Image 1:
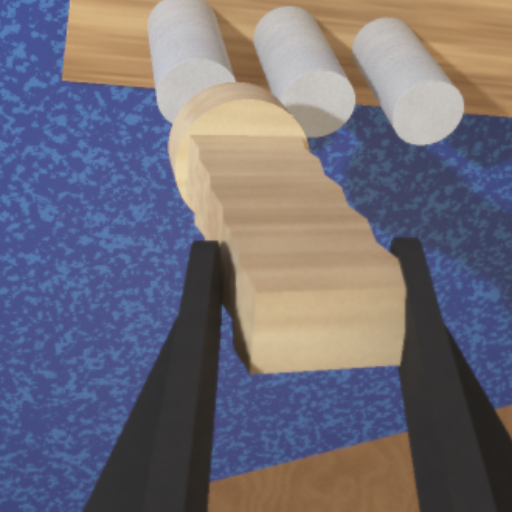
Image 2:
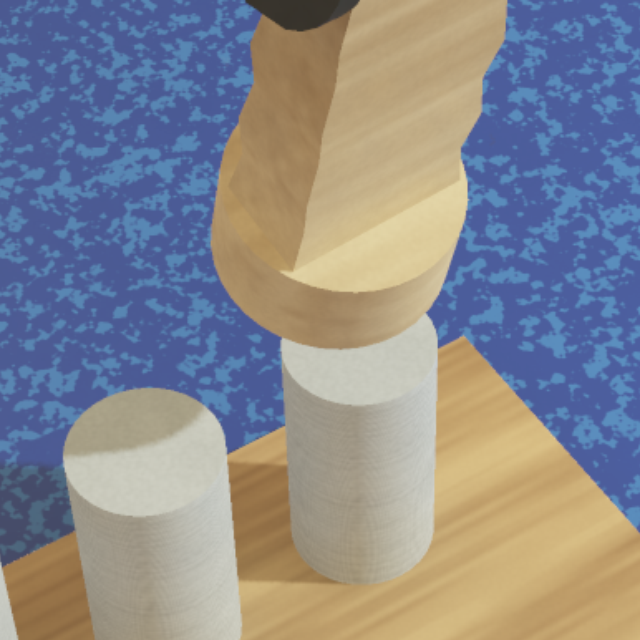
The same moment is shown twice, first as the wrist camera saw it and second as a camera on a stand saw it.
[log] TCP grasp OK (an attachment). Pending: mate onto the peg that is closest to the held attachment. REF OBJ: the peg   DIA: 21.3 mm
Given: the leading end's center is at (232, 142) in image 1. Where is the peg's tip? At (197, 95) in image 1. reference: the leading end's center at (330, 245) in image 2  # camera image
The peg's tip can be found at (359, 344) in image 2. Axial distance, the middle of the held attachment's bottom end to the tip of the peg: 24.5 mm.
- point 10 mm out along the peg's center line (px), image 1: (201, 115)
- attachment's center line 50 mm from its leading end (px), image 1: (282, 237)
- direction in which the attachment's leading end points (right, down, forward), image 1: [-0.23, -0.22, 0.95]
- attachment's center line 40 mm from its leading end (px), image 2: (374, 60)
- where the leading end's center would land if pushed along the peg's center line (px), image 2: (333, 369)
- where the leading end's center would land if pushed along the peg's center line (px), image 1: (218, 90)
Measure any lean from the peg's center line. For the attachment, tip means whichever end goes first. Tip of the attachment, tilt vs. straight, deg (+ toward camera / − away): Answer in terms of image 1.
-13.7°
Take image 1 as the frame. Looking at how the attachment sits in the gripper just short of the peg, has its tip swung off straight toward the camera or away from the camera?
Its tip has swung 13.7° away from the camera.
